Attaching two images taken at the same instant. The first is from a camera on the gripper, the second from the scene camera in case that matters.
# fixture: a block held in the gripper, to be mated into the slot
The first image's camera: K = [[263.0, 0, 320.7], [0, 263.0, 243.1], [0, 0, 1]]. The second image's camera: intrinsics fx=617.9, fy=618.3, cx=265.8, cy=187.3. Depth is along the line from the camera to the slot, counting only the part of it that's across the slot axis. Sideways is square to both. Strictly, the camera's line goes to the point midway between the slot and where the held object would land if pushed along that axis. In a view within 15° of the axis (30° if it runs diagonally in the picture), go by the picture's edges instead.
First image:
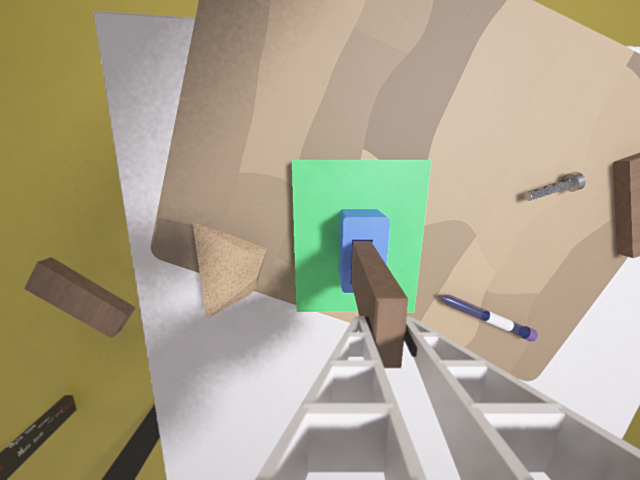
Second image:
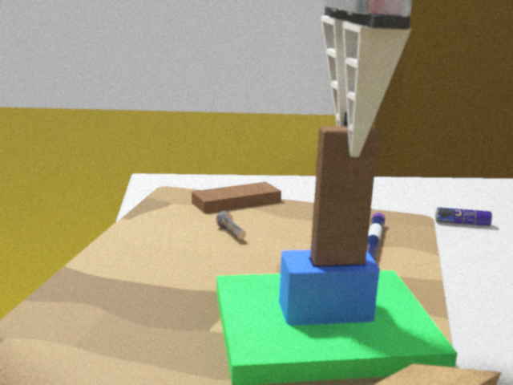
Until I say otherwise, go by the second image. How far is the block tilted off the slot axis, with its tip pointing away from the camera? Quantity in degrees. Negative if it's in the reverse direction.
0
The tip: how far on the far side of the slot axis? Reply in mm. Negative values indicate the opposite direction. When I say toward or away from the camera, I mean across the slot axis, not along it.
-0.4
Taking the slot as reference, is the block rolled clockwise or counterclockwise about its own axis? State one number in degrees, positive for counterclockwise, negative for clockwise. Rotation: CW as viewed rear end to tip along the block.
0
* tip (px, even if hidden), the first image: [360, 262]
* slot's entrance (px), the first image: [361, 262]
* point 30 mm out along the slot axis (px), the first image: [368, 280]
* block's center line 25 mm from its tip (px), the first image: [366, 276]
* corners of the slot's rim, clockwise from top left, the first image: [352, 239], [372, 239], [370, 284], [350, 284]
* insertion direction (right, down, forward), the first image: [0.00, -0.28, 0.96]
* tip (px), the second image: [337, 261]
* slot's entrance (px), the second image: [337, 261]
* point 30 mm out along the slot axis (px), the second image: [341, 216]
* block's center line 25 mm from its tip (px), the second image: [340, 223]
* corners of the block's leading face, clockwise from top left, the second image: [311, 258], [358, 256], [363, 264], [315, 266]
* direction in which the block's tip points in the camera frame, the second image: [-0.04, 0.94, 0.33]
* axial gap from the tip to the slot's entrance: 0.3 mm
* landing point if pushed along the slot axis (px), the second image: [337, 261]
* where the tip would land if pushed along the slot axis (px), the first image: [360, 262]
